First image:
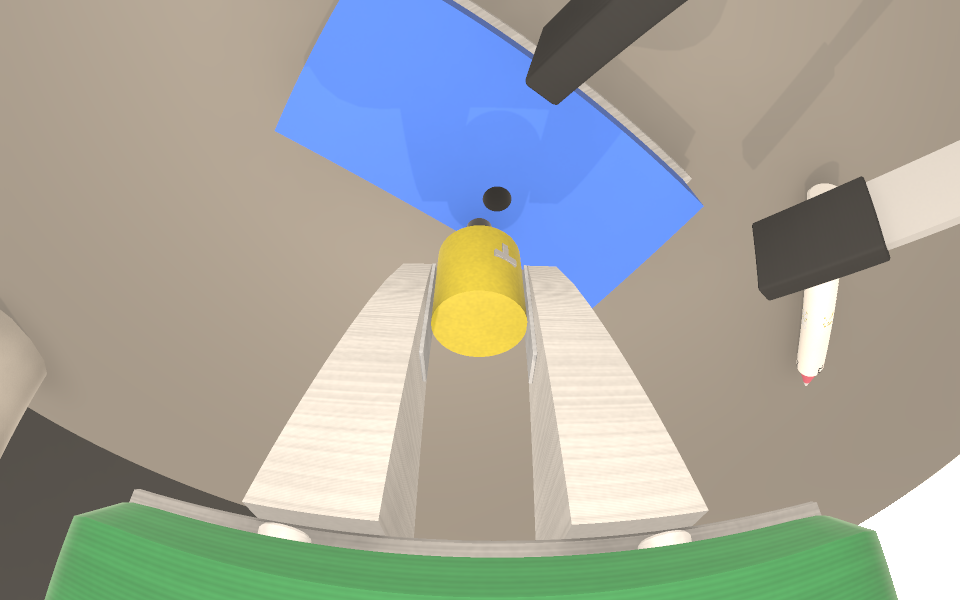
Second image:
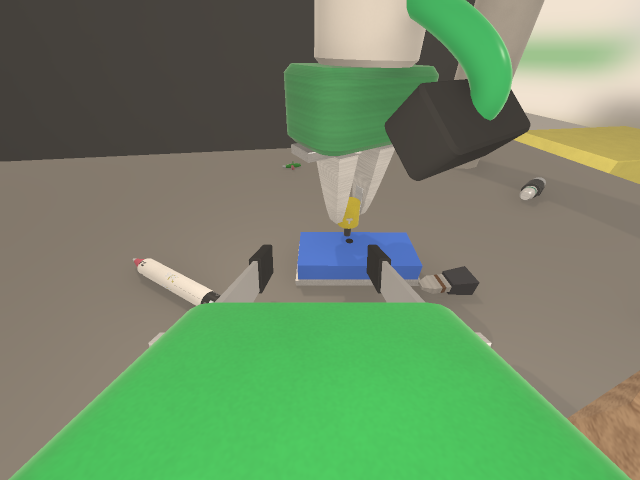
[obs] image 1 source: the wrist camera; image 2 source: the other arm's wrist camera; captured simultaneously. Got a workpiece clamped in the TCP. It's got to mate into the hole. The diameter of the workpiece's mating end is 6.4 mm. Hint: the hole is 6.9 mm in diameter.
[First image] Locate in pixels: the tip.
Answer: (479, 228)

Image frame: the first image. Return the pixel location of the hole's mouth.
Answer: (497, 199)

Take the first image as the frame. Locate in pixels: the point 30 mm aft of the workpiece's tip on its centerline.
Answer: (479, 314)

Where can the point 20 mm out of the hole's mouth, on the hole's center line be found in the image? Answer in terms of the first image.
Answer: (499, 246)

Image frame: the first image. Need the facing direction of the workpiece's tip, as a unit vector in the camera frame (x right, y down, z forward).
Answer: [0.00, -0.69, 0.73]

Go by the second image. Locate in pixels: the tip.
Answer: (347, 234)

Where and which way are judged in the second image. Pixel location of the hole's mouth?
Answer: (349, 240)

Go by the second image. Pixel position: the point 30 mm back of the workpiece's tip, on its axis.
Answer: (348, 205)

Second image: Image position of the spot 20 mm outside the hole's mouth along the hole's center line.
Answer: (351, 222)

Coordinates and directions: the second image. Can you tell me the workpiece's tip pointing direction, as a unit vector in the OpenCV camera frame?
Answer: [0.02, 0.80, 0.60]

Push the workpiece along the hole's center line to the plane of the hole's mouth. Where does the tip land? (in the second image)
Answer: (347, 234)

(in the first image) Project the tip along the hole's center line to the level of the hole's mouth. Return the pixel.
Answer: (479, 227)

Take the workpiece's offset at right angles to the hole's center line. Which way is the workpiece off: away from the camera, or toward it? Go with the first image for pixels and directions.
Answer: away

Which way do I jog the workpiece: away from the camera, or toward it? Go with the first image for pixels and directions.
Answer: toward

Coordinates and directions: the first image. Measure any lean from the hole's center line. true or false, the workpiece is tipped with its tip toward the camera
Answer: true

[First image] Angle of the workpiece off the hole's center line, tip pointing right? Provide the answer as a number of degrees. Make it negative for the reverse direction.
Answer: 0

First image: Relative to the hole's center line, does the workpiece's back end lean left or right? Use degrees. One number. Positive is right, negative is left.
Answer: 0

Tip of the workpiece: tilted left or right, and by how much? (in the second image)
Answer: Right by 2°

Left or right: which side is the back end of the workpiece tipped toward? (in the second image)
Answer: Left

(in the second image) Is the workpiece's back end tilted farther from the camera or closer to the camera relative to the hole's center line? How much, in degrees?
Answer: farther, 1°
